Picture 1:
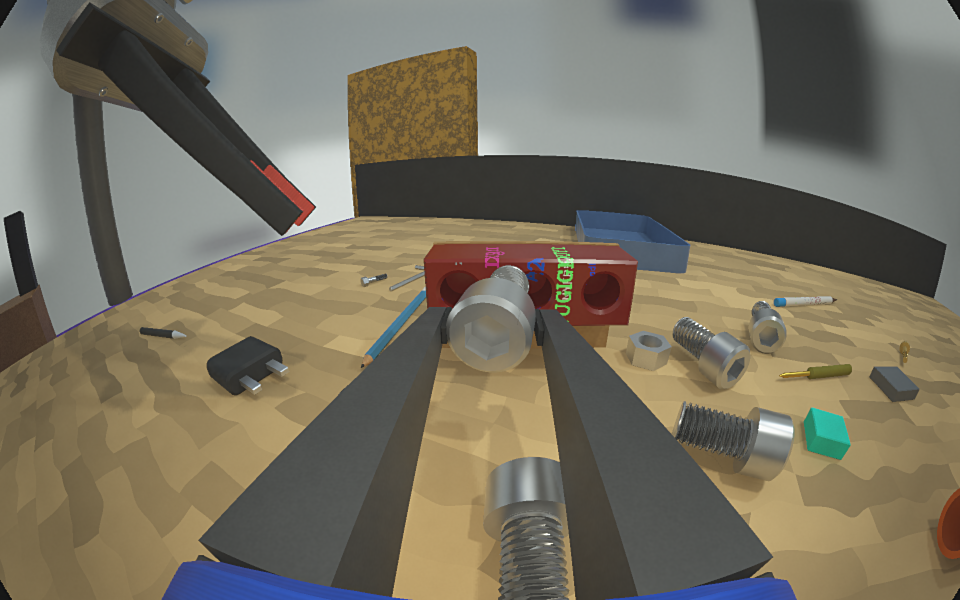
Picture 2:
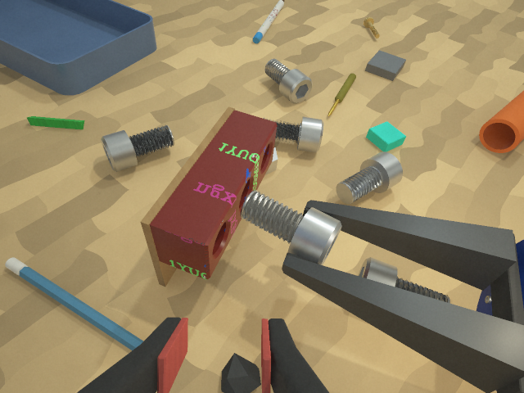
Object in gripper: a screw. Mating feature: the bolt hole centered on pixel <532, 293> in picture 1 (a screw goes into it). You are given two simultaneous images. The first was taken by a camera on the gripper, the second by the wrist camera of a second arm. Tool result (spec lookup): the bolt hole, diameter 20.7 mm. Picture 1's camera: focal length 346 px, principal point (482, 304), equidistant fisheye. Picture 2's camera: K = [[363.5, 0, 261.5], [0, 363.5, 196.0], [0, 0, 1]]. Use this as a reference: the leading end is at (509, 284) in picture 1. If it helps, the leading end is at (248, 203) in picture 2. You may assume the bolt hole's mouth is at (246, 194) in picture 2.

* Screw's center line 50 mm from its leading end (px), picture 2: (322, 242)
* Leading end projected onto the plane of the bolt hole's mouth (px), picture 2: (239, 200)
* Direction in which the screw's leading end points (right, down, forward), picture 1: [0.21, -0.39, 0.90]

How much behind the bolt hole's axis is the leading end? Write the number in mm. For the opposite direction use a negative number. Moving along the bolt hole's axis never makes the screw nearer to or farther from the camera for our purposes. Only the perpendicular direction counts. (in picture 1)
-9

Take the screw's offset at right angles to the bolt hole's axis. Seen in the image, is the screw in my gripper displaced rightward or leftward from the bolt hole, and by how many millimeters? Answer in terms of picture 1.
Leftward, 11 mm

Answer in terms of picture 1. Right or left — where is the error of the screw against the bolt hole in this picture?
Left
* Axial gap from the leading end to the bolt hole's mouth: 6 mm
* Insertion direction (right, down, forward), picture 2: [-0.93, -0.32, 0.18]
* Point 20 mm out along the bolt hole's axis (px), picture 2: (275, 204)
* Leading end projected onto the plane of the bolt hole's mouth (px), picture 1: (508, 279)
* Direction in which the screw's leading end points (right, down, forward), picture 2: [-0.86, -0.44, 0.28]
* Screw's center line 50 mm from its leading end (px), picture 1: (489, 331)
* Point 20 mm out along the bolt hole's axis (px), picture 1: (537, 309)

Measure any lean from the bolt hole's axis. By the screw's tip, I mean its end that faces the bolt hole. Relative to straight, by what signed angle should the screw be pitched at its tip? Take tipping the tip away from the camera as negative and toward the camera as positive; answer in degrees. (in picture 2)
+6.1°

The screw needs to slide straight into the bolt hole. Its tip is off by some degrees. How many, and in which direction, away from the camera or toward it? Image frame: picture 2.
6.1 degrees, away from the camera.
